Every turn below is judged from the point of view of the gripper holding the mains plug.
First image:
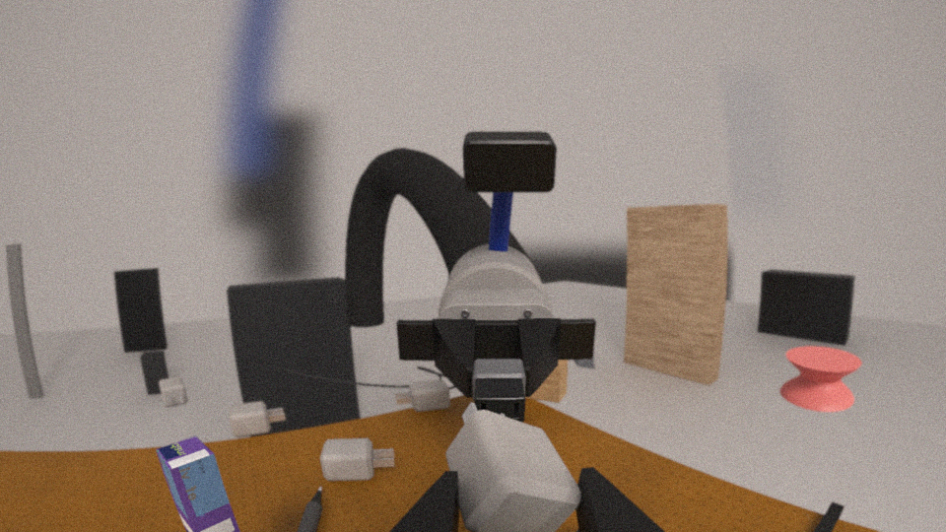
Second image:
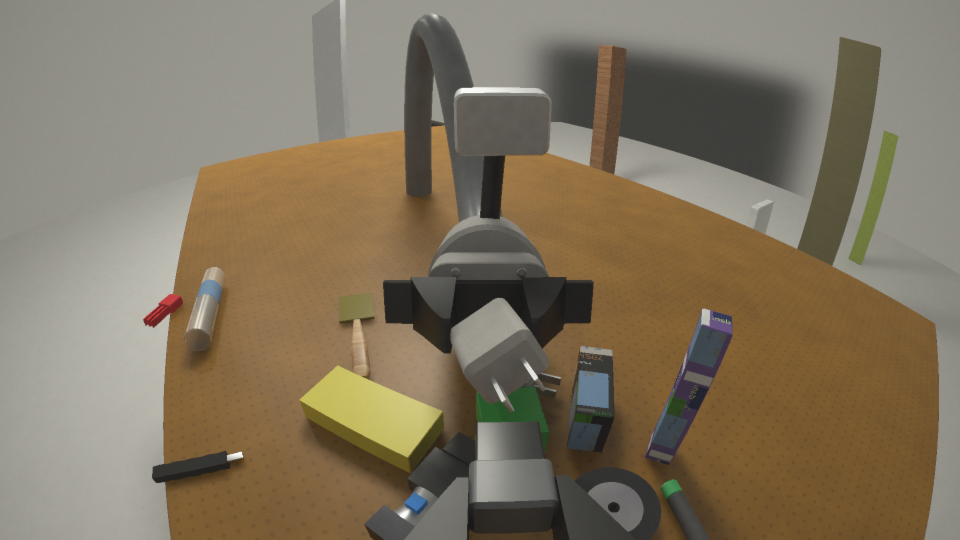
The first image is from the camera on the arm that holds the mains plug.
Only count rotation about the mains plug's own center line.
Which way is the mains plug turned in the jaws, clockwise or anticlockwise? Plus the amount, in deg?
32° clockwise

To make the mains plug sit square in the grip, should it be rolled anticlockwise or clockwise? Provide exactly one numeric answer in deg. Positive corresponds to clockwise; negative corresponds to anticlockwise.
-32
